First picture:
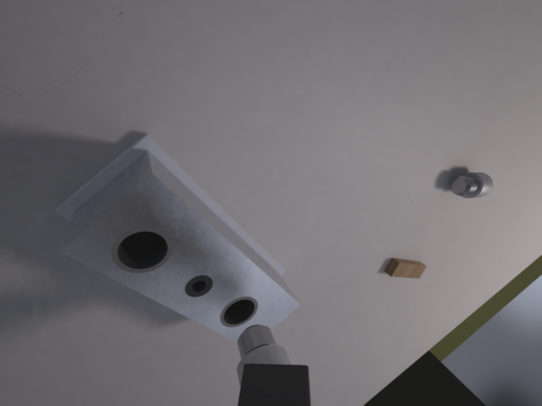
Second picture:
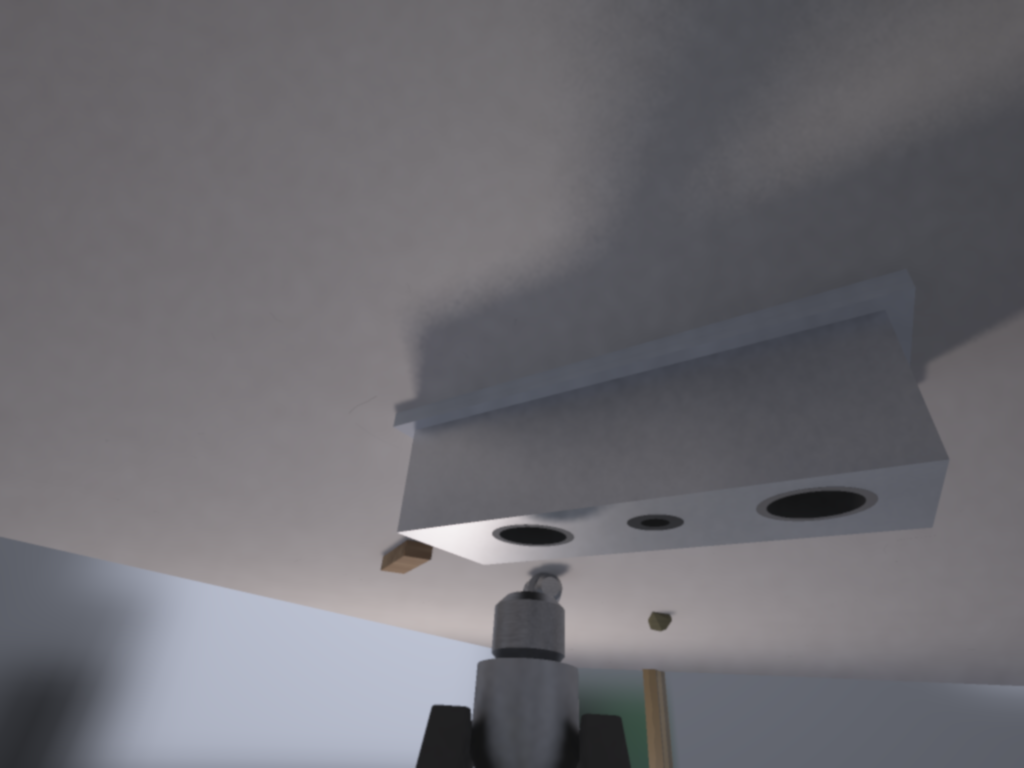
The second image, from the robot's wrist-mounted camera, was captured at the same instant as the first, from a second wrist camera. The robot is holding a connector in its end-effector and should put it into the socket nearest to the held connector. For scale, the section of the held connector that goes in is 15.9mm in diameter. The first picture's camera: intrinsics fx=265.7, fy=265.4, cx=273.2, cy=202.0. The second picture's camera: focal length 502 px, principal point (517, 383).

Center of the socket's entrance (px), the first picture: (239, 312)
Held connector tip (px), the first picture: (253, 333)
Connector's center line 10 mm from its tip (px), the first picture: (259, 353)
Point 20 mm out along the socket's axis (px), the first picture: (254, 346)
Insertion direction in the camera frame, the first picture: [-0.43, -0.43, 0.79]
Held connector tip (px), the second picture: (530, 598)
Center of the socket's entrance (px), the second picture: (532, 536)
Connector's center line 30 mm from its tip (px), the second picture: (524, 761)
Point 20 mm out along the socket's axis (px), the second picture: (529, 628)
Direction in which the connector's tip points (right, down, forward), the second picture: [0.05, -0.79, 0.61]
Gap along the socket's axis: 13.6 mm
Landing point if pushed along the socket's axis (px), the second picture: (532, 538)
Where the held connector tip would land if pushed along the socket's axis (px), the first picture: (243, 310)
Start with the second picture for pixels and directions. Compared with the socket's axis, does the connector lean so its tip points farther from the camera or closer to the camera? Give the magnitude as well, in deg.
Farther, 6°
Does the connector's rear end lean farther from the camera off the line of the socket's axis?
No
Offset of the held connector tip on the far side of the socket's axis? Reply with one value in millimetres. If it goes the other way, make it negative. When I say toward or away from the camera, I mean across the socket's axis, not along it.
1.8
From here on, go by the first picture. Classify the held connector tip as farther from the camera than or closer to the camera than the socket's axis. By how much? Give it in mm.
Farther, 0.5 mm
